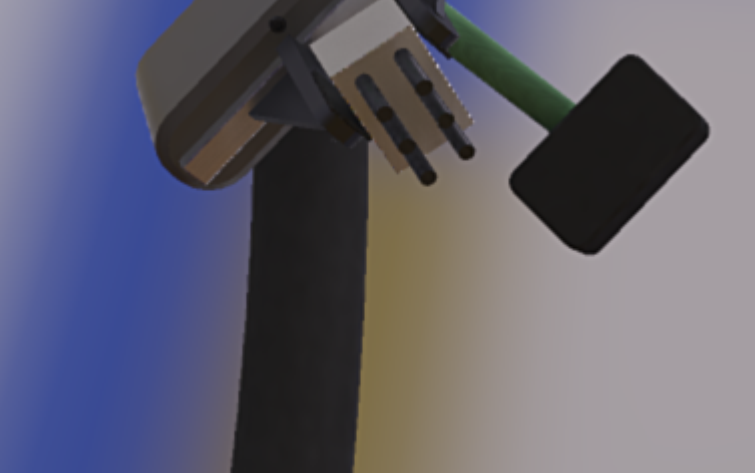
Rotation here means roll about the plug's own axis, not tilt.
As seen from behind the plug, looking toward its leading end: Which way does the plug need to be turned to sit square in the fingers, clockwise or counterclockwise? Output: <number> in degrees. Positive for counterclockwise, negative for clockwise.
-15
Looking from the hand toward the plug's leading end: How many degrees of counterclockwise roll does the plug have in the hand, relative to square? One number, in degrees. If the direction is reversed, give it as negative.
15
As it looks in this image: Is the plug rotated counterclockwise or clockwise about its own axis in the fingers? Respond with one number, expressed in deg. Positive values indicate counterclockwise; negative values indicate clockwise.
-15
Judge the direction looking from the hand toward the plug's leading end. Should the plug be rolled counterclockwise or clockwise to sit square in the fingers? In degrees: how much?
15 degrees clockwise
